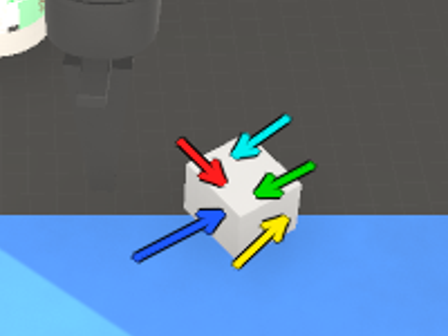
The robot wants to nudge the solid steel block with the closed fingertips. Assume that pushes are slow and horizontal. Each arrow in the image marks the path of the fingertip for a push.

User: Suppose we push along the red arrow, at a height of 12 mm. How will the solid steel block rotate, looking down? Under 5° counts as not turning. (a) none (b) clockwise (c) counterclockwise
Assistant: a
